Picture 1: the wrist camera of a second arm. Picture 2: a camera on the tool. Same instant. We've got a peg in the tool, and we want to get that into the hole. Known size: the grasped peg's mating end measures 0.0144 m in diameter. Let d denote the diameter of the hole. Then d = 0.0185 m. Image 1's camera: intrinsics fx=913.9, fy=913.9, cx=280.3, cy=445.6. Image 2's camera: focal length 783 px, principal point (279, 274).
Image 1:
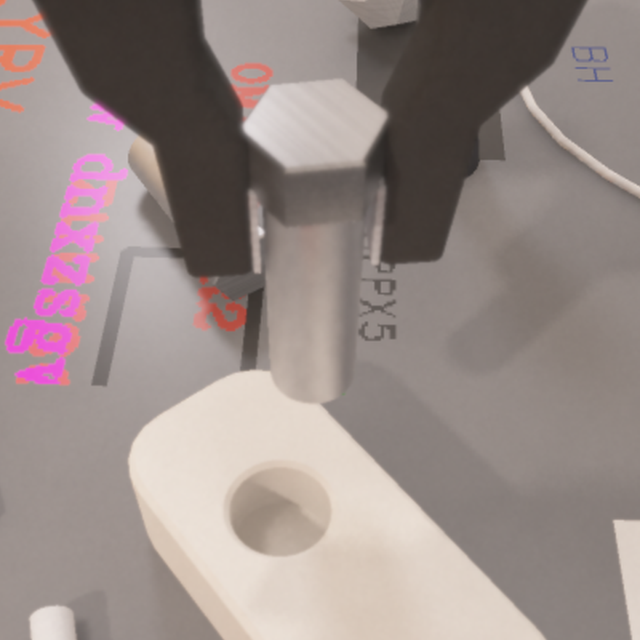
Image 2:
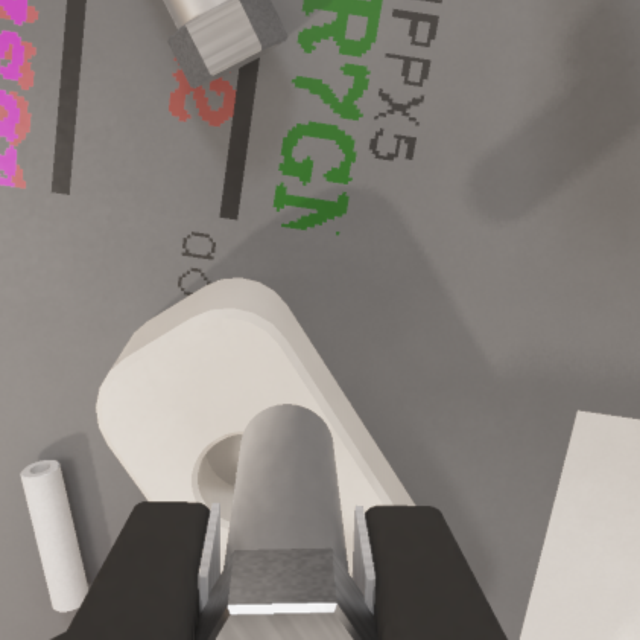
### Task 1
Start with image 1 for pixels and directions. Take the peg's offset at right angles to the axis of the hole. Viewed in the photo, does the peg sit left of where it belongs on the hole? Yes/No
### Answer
No
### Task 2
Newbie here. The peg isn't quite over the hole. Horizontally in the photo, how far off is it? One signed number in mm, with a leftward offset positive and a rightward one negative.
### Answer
-6.0 mm
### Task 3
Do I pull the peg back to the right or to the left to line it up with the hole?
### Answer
left
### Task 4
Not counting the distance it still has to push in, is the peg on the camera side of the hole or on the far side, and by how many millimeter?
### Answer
On the far side, 16.5 mm.
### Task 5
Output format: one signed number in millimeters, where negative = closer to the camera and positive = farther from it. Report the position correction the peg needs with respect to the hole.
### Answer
-16.5
